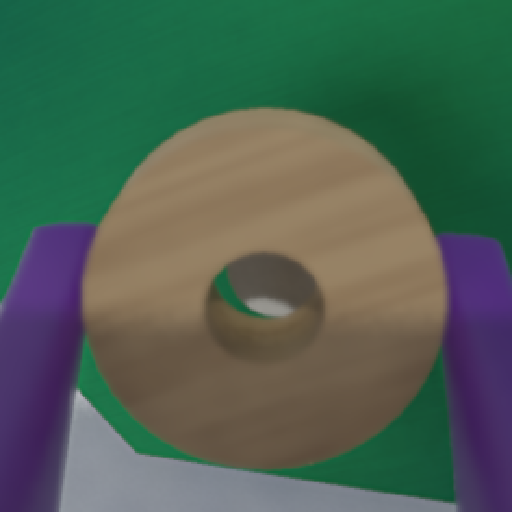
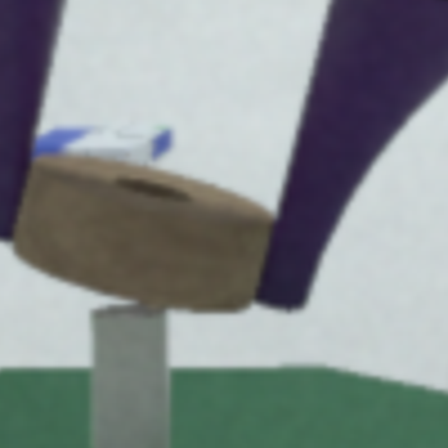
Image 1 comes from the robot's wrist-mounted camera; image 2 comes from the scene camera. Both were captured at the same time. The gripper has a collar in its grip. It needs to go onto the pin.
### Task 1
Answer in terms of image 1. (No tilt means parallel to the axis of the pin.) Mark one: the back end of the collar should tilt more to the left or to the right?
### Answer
left
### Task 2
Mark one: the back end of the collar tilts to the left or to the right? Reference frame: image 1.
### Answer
right
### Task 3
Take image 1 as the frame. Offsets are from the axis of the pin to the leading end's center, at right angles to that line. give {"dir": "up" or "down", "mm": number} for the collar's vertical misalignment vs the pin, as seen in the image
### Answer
{"dir": "up", "mm": 1.4}
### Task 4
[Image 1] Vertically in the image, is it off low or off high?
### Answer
High
